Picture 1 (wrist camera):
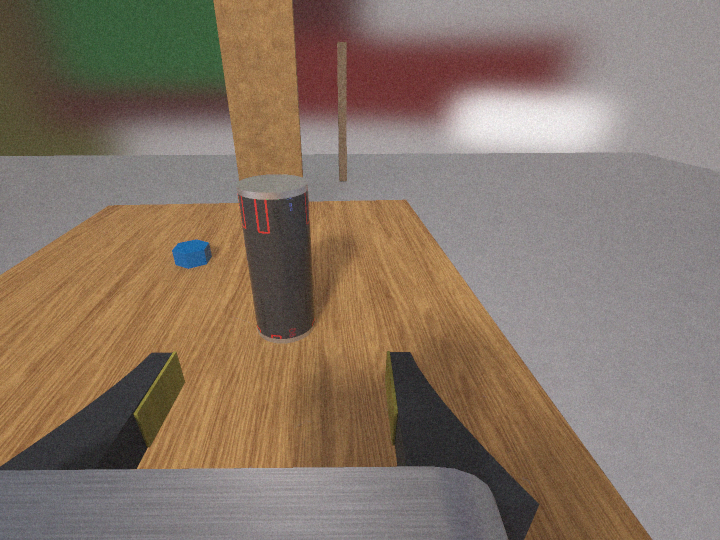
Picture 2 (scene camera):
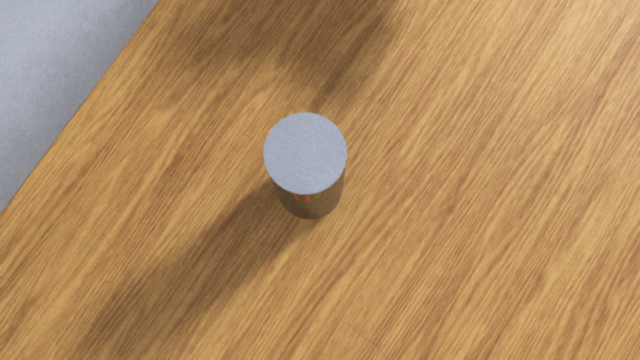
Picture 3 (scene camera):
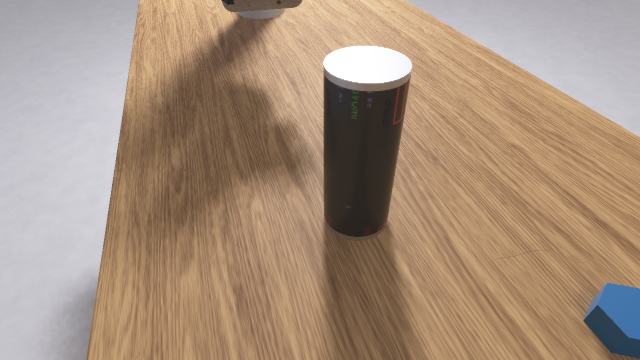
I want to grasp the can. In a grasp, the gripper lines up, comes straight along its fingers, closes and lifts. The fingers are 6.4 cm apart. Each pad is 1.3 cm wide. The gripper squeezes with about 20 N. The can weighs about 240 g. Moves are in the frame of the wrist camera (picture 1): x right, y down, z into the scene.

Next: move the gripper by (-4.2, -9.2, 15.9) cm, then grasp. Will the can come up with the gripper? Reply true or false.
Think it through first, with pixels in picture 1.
Open fingertips: (229, 187) and (315, 187)
Their height above the table: 13.2 cm
Way in: clear.
The fingers overlap it by 2.2 cm from their tips.
Width at the pads: 5.1 cm
Once gripped, the pads press on it about 10° from head-on.
Weight: about 240 g
Center of mass: (280, 261)
The pads can hold that.
Answer: true

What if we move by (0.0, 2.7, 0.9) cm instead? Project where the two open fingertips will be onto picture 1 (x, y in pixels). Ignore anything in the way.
(193, 440) and (383, 438)

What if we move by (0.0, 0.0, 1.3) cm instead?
(200, 356) and (383, 356)

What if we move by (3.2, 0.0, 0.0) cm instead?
(282, 366) and (485, 366)

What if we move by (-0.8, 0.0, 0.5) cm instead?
(162, 363) and (359, 362)

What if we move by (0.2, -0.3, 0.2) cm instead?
(190, 355) and (391, 354)

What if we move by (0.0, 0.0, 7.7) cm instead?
(253, 327) and (375, 327)

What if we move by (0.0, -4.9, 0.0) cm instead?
(181, 210) and (385, 212)

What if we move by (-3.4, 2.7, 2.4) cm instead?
(122, 421) and (291, 420)
